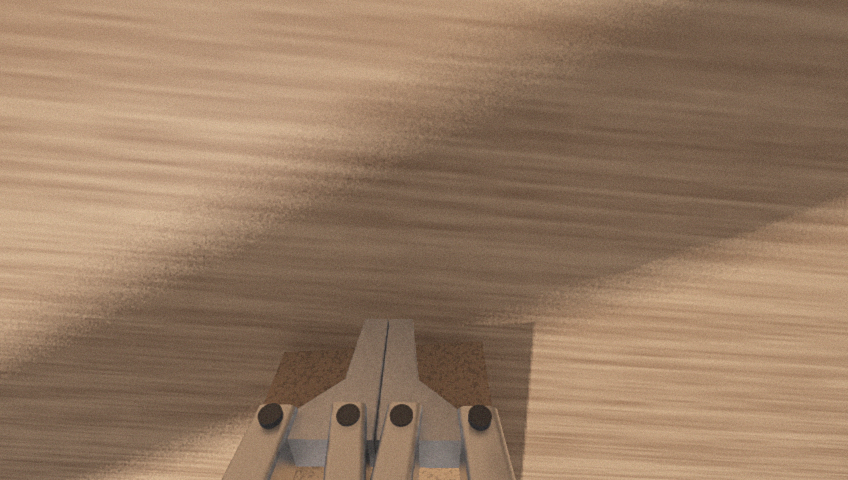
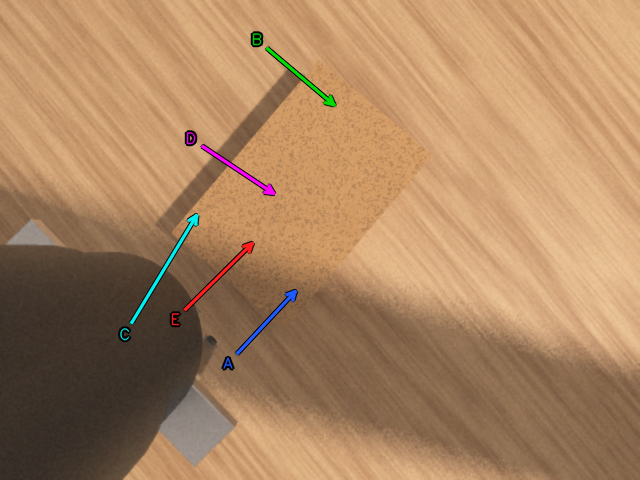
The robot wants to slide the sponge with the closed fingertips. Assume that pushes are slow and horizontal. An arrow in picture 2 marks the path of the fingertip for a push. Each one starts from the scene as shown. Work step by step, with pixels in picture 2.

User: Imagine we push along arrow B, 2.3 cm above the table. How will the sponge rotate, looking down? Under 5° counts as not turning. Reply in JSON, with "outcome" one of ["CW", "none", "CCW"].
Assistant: Center of mass: [302, 197]
Path: [267, 48] to [333, 104]
Looking along the push, its line passes 4.2 cm left of the center of mass.
Pushing on the left turns it clockwise.
Answer: {"outcome": "CW"}

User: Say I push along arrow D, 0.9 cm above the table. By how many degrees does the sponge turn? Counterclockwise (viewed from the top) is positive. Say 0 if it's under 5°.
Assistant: Center of mass: [302, 197]
Path: [202, 146] to [273, 193]
Looking along the push, its line passes 0.6 cm right of the center of mass.
Pushing on the right turns it counterclockwise.
Answer: 9

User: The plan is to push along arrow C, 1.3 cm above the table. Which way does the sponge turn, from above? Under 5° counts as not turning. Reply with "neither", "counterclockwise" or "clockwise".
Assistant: Center of mass: [302, 197]
Path: [131, 322] to [196, 215]
Looking along the push, its line passes 4.0 cm left of the center of mass.
Pushing on the left turns it clockwise.
Answer: clockwise
